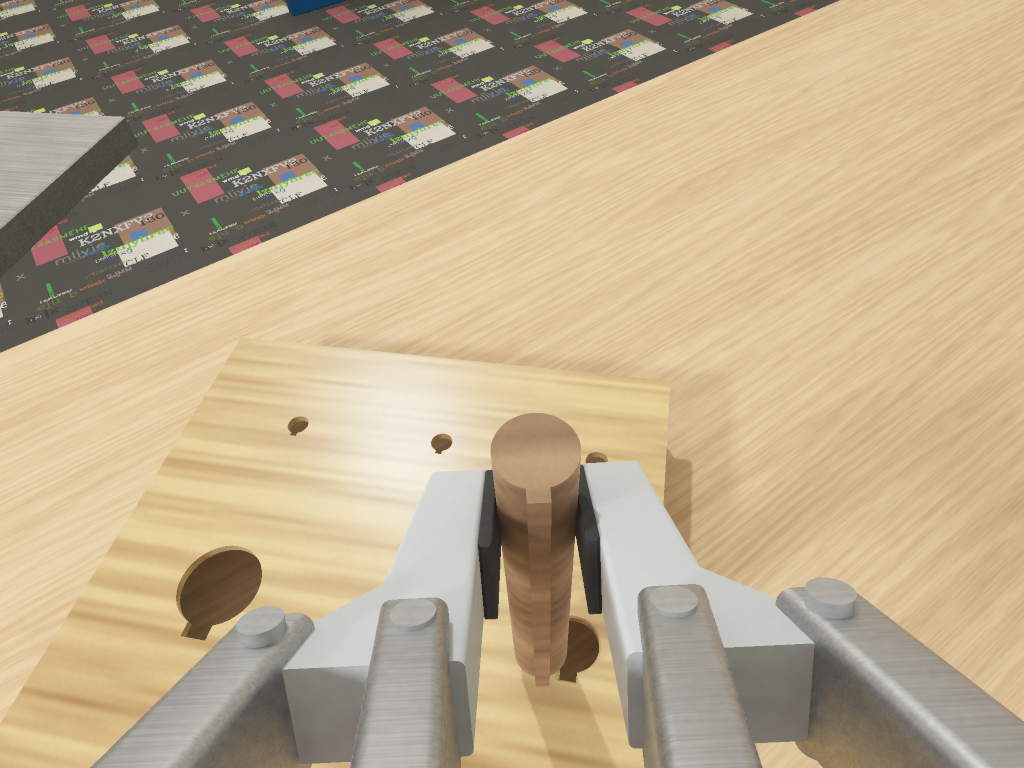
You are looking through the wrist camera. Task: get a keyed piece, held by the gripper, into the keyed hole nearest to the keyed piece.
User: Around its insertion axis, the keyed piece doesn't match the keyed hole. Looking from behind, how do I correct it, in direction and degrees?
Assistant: Clockwise by 13°
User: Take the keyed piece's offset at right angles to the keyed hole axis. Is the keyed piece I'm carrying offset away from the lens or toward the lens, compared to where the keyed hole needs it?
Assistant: It's offset toward the lens.
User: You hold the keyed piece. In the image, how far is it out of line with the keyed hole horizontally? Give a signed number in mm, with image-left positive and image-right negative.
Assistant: +7.2 mm
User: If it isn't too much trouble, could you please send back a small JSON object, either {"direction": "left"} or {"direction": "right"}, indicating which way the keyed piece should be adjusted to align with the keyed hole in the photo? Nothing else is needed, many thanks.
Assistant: {"direction": "right"}
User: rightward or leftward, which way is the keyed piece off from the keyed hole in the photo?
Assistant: leftward
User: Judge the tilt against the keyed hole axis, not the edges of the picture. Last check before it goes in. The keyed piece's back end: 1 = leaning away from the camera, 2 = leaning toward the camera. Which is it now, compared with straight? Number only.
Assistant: 2
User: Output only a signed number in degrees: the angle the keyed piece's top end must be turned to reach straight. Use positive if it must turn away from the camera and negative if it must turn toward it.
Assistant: 2
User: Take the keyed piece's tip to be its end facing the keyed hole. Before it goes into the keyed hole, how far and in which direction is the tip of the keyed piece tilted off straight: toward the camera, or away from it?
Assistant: 2° away from the camera
